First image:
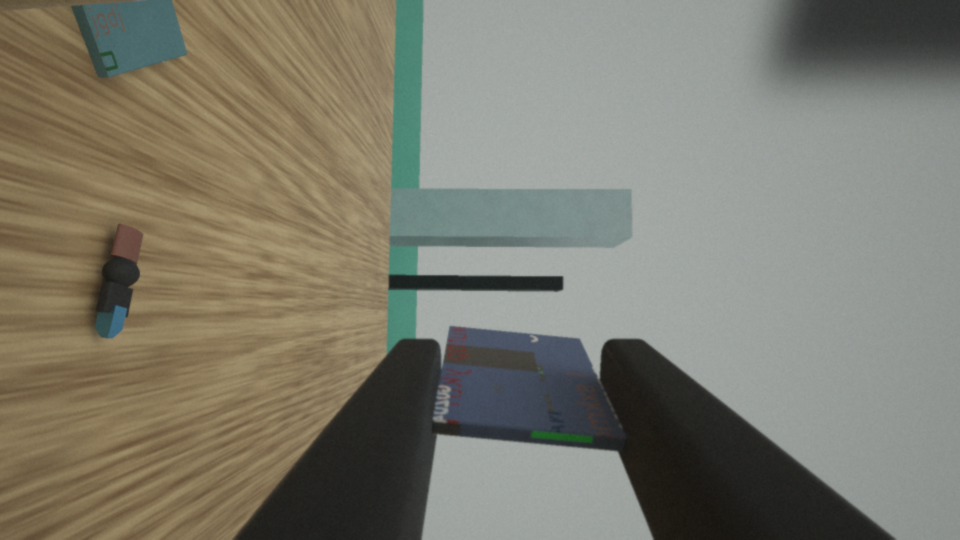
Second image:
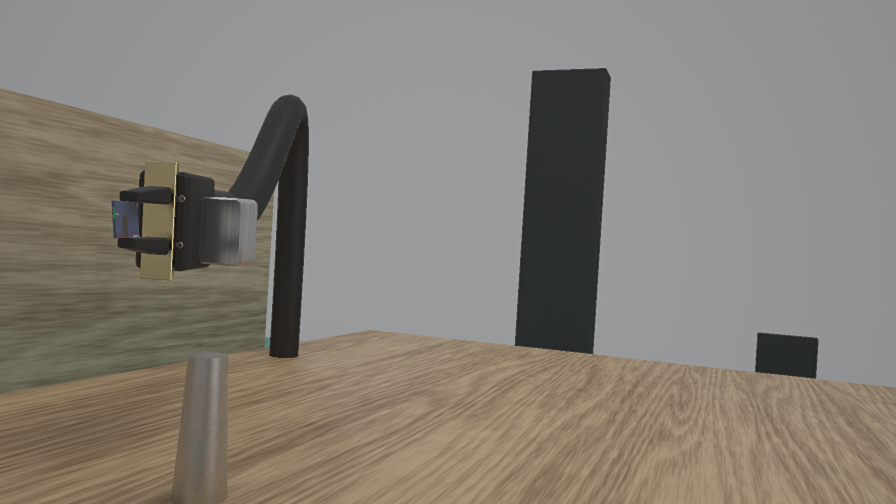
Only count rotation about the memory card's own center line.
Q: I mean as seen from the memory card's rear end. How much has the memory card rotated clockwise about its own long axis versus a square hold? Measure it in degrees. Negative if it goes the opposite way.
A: 5.9
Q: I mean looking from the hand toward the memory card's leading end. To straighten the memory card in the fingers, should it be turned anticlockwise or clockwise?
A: Anticlockwise
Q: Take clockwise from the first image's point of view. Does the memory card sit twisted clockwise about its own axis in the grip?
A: Yes
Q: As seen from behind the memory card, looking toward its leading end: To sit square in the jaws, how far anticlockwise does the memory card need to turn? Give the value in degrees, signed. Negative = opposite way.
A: 5.9
